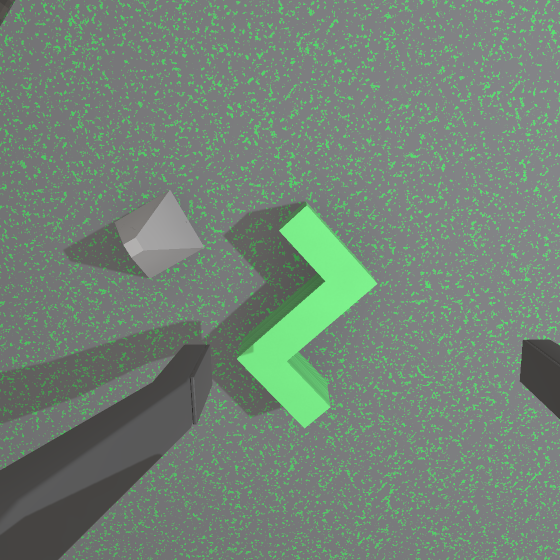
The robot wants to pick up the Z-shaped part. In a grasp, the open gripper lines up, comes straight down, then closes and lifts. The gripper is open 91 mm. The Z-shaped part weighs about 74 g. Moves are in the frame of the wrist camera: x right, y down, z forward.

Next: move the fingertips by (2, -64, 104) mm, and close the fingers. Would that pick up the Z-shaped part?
No.

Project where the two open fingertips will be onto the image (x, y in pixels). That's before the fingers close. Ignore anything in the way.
(243, 202) and (427, 197)

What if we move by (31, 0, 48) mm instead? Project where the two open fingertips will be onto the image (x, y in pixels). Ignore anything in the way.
(307, 344) and (543, 341)

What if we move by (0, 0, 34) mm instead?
(223, 349) and (476, 345)

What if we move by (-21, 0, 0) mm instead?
(142, 364) and (450, 360)

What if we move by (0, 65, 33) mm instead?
(223, 528) and (478, 528)

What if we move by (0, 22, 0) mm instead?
(211, 438) and (520, 435)

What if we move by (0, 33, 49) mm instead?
(227, 427) and (461, 425)
